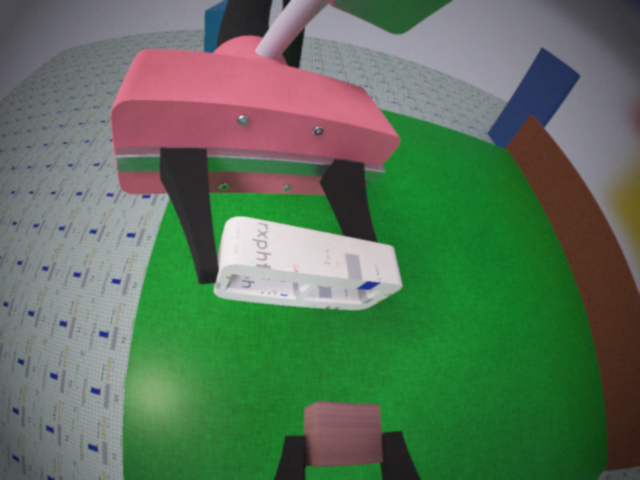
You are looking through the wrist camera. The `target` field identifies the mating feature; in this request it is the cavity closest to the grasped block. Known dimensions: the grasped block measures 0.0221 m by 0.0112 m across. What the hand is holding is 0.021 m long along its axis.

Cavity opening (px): [341, 295]
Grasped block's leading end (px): [342, 406]
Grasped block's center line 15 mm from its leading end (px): [343, 449]
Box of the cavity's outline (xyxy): [305, 286, 377, 303]
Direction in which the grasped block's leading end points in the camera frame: [0.00, -0.69, 0.72]
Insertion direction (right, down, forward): [-0.07, -0.85, 0.52]
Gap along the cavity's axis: 40.2 mm
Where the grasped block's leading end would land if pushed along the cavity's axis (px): [331, 295]
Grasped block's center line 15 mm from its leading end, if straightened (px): [345, 447]
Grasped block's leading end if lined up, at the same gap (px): [353, 404]

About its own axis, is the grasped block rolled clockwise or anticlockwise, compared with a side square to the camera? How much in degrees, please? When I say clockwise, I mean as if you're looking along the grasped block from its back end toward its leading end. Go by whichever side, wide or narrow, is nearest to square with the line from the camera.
Clockwise, 29 degrees

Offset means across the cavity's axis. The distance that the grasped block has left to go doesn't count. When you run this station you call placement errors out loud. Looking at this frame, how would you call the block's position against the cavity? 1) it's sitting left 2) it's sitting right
1

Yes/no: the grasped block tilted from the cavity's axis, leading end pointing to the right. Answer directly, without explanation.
Yes

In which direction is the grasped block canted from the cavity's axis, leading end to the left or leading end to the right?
Right

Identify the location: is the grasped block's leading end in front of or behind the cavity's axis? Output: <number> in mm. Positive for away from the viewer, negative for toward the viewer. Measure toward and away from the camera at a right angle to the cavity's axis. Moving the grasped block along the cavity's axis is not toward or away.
-1.6

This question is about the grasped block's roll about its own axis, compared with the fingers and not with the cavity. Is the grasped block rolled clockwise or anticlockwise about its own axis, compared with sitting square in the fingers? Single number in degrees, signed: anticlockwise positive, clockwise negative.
-25

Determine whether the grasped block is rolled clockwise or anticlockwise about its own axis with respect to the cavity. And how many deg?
0 degrees

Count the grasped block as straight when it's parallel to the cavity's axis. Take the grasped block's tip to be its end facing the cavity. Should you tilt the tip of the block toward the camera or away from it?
toward
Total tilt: 15 degrees
